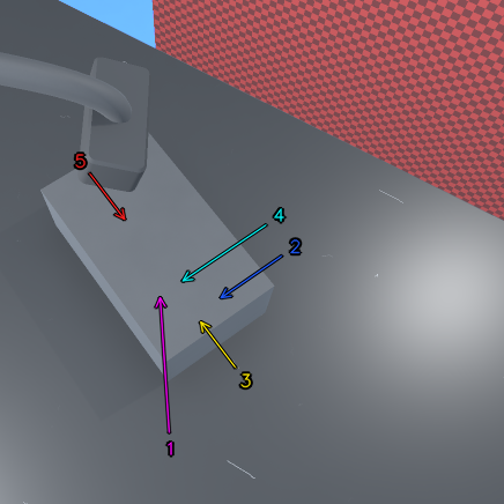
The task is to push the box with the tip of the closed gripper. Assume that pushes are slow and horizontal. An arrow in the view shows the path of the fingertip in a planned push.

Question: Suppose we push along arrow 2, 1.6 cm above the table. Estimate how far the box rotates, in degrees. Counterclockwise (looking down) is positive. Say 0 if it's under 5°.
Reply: -17
